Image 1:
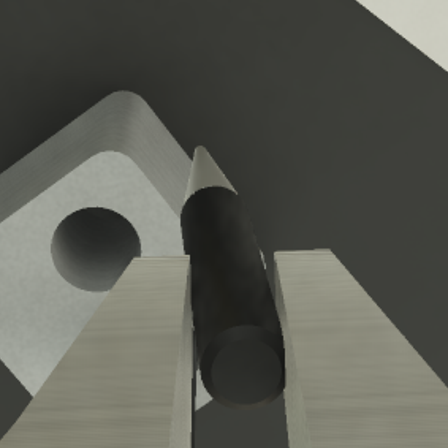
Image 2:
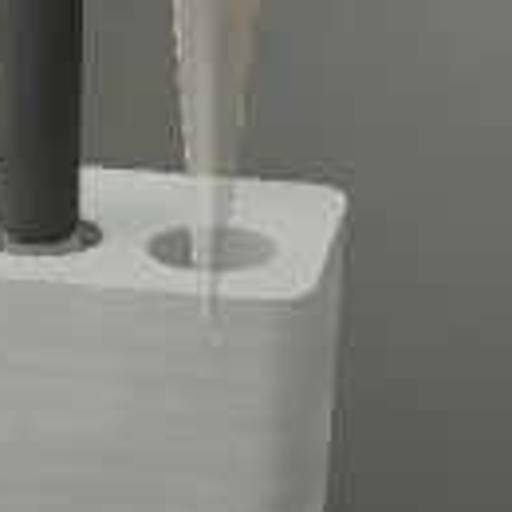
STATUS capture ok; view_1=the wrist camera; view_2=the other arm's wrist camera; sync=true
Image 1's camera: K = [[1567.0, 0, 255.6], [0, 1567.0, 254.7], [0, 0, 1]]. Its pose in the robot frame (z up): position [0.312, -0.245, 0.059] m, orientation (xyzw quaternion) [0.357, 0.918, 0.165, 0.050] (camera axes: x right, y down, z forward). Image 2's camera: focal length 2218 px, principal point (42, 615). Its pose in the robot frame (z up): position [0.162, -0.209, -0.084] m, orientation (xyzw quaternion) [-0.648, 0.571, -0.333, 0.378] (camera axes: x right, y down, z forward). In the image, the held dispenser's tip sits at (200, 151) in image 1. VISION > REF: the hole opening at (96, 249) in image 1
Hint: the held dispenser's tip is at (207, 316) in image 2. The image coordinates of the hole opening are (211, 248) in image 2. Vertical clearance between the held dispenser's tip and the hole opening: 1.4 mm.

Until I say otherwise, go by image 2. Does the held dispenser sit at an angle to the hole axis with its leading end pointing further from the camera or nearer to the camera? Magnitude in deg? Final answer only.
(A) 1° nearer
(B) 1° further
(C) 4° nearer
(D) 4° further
D
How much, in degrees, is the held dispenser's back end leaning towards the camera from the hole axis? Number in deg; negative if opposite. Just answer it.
4
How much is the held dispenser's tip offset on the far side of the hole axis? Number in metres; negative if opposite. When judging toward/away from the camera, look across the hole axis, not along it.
-0.022
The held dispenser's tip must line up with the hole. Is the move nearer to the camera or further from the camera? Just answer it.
further
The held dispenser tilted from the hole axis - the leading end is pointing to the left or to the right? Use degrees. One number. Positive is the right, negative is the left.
1
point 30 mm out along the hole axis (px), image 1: (80, 326)
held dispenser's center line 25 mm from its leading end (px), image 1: (209, 196)
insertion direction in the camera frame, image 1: [-0.03, -0.34, 0.94]
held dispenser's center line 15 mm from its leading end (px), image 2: (211, 165)
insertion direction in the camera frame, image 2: [0.00, 0.87, 0.49]
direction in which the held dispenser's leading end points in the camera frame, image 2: [0.02, 0.83, 0.55]
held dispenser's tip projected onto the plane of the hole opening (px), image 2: (206, 330)
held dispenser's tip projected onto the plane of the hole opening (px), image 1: (200, 148)
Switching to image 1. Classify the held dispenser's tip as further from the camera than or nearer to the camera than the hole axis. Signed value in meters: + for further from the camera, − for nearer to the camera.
-0.018
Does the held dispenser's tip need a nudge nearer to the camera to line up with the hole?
no
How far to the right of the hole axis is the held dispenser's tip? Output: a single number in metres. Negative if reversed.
0.013
